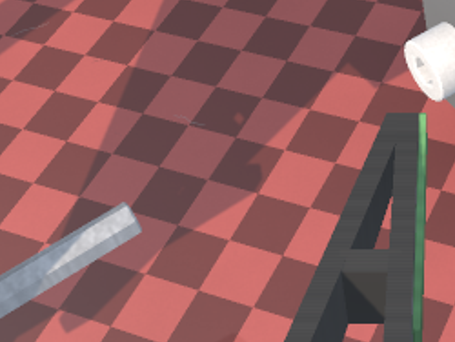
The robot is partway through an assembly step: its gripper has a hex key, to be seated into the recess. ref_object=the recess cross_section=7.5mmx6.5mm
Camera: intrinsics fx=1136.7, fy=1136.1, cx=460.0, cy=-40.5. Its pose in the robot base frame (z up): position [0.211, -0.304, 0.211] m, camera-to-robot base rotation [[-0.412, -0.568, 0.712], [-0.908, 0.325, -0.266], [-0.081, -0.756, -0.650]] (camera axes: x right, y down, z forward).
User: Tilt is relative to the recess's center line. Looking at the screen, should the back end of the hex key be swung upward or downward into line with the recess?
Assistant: upward
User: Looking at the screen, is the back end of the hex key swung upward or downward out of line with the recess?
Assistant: downward
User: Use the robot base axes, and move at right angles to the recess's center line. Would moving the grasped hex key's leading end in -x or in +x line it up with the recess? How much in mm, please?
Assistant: -x, 3.7 mm
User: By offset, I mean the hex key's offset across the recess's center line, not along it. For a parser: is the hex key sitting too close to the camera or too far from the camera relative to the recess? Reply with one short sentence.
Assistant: It is too far from the camera.
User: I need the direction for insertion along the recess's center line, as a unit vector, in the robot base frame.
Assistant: [0.19, -0.98, 0.00]
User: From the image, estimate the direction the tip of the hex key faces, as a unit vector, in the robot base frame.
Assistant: [0.20, -0.98, 0.05]
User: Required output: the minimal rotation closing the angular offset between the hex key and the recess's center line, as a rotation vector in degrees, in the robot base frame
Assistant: [3, 0, 0]
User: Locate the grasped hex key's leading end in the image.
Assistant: (134, 215)
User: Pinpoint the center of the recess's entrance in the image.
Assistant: (422, 72)
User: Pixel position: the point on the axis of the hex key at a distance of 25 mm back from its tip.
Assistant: (15, 287)
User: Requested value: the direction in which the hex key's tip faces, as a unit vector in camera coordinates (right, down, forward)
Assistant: [0.80, -0.46, 0.37]
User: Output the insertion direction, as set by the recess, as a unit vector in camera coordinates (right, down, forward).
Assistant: [0.81, -0.43, 0.40]
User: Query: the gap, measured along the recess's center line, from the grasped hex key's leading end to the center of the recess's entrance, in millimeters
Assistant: 67.1 mm
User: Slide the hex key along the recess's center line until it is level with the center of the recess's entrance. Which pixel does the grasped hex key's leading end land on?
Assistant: (412, 60)
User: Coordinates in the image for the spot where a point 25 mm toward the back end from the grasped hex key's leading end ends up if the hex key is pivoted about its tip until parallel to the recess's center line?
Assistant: (13, 283)
